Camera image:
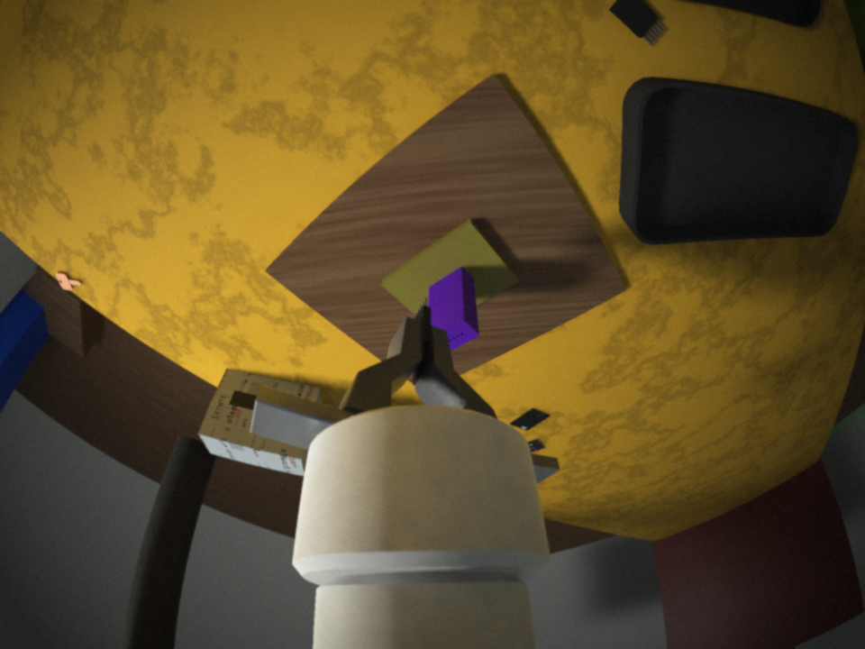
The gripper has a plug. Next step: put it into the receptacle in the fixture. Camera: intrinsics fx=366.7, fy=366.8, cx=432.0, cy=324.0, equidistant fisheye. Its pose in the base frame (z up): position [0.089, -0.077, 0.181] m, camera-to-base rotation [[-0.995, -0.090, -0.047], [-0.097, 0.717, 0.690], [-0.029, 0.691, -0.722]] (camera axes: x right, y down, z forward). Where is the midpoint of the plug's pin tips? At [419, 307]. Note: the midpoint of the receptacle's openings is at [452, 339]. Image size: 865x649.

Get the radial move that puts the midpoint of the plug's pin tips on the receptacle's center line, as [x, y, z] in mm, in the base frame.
[-18.0, 20.5, 0.0]

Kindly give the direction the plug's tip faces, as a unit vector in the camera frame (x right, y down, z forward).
[0.00, -0.69, 0.72]

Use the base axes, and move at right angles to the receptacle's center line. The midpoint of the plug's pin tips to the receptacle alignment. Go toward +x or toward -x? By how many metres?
0.0180 m -x

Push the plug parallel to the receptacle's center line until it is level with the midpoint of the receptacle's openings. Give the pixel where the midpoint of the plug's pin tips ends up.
[419, 305]

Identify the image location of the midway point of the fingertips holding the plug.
[417, 337]

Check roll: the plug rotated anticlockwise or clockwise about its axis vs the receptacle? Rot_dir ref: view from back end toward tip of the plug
anticlockwise

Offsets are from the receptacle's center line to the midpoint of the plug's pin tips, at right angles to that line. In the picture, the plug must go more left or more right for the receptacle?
More right

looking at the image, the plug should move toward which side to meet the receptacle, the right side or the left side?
the right side

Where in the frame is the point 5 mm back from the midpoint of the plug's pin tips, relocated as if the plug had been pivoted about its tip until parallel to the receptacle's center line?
[419, 314]

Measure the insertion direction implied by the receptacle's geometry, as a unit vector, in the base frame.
[0.00, 0.00, -1.00]

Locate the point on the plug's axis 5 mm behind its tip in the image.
[419, 314]

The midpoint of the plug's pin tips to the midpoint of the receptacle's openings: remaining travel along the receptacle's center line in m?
0.0013 m

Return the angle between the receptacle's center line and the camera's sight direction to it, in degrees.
46

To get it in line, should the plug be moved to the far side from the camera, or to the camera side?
To the far side from the camera, 21.9 mm.

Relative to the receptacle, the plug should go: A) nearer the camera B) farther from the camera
B
